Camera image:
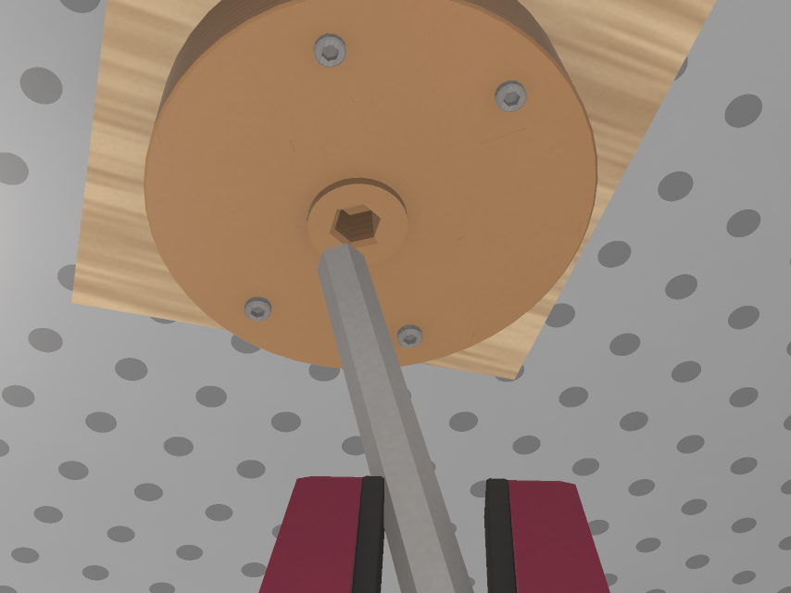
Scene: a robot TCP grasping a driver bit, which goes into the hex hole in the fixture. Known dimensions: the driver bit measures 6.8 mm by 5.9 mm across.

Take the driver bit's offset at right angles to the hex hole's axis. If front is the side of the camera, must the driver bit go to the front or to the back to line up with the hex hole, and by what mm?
To the back, 2.0 mm.

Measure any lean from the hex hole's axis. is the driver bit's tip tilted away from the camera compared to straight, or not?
no

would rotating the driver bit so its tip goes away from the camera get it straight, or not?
yes

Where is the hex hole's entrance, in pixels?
(357, 226)

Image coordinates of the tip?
(339, 260)

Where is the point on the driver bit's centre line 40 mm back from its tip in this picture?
(409, 497)

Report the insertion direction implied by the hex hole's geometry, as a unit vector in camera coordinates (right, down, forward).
[-0.07, -0.61, 0.79]

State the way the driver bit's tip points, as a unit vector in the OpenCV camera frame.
[-0.23, -0.64, 0.74]

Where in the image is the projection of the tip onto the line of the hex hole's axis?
(361, 270)

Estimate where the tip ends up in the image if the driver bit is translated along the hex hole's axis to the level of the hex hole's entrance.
(337, 216)
